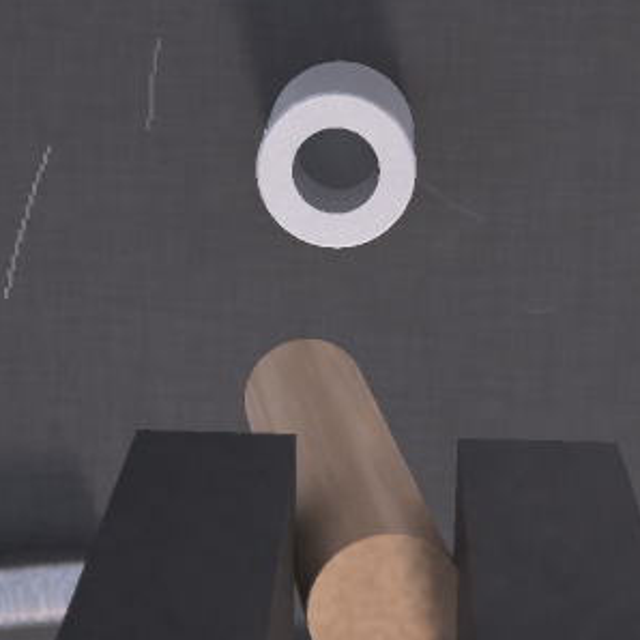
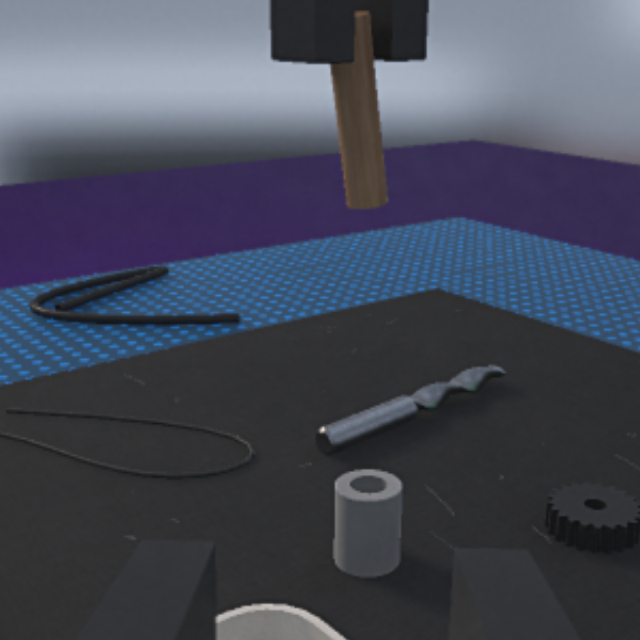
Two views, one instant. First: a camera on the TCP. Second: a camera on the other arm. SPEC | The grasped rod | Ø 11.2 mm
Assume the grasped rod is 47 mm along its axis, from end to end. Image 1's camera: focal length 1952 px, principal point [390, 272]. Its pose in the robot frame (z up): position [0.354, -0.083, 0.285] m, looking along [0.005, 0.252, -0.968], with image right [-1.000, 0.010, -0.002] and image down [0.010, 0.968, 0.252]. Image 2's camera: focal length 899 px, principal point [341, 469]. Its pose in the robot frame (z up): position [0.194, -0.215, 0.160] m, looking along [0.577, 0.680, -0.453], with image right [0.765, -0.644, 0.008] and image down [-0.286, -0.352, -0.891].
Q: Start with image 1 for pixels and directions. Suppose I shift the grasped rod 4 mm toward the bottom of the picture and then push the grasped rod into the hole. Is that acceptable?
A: Not yet. That move goes the wrong way. Swing the grasped rod's rear end 10 deg left, pivoting on its leading end. Shift the grasped rod 4 mm toward the top of the picture. Then guide it straight in.
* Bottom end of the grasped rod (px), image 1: [305, 397]
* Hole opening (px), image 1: [335, 170]
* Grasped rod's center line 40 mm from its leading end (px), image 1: [372, 571]
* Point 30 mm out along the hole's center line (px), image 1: [328, 221]
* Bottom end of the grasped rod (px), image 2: [367, 202]
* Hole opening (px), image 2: [368, 484]
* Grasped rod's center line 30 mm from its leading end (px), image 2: [354, 86]
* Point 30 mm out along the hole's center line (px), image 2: [370, 395]
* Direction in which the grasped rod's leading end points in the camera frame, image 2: [0.13, 0.83, 0.54]
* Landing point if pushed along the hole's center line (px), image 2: [361, 479]
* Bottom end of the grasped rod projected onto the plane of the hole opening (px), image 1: [333, 198]

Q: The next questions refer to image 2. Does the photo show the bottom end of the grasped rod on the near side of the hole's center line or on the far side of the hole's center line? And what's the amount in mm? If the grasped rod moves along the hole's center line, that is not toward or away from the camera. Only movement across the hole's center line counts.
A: Far side, 3 mm

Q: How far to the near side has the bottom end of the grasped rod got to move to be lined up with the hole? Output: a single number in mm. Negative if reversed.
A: +3

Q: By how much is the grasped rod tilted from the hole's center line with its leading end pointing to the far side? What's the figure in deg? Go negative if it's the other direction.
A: +6

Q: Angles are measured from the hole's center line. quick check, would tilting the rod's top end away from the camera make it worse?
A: no
